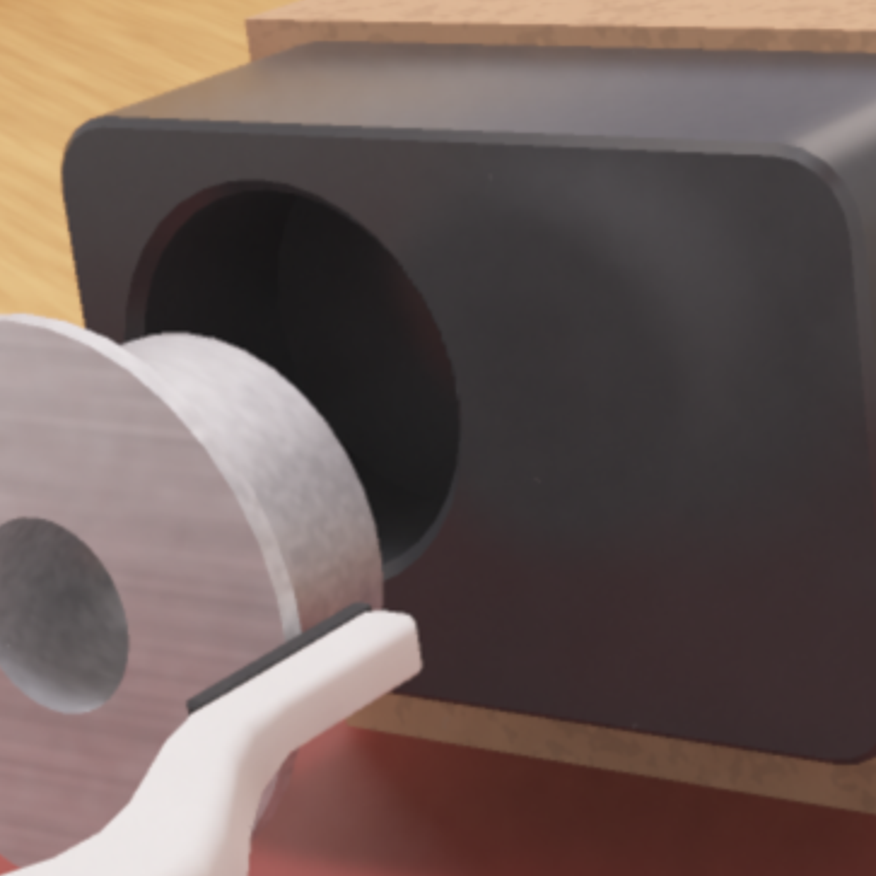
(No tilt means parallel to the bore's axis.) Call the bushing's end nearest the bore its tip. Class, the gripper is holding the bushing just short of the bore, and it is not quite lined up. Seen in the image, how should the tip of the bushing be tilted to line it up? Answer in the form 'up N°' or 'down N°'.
up 2°
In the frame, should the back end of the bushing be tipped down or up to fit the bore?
down
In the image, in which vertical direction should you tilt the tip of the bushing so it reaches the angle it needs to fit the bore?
Up
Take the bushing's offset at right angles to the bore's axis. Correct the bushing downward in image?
No
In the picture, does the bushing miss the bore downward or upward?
It misses downward in the picture.
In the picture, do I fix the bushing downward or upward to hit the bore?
Fix it upward in the picture.
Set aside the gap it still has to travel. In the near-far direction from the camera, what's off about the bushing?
It's too near the camera.
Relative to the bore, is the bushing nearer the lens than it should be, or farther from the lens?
Nearer
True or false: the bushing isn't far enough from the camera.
True
